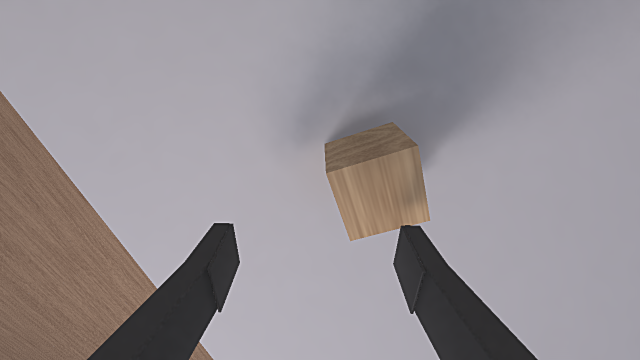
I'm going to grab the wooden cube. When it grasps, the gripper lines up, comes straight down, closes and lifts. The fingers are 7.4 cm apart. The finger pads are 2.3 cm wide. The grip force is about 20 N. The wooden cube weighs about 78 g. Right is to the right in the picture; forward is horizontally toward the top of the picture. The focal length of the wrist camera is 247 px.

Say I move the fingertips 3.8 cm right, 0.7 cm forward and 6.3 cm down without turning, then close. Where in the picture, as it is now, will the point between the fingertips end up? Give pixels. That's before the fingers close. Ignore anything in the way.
(374, 173)

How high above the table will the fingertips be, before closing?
2.3 cm

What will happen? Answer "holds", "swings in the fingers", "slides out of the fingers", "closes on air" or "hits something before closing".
holds
